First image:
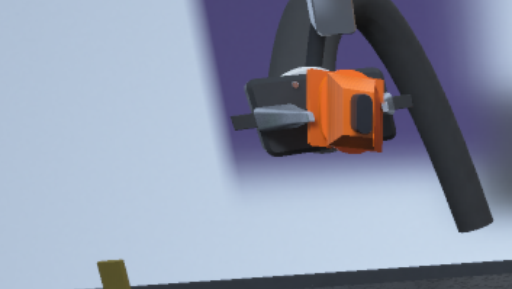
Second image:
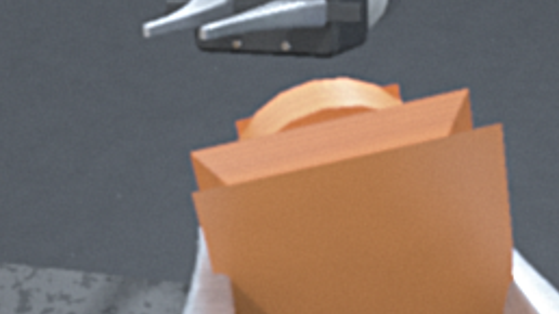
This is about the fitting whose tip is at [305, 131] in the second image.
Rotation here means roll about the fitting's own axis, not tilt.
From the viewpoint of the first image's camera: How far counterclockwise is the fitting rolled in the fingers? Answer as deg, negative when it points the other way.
-14.8
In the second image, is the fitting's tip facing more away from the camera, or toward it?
Away
